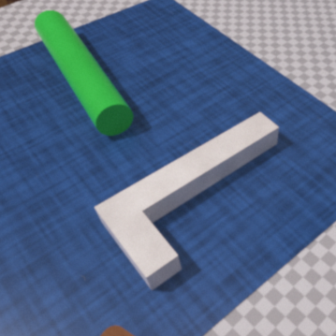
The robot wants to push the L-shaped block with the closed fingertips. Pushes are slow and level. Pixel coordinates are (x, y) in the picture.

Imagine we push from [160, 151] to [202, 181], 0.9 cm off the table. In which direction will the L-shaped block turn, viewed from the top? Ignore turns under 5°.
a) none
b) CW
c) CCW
b

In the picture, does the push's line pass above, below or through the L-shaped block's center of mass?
Above it

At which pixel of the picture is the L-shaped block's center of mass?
[185, 187]
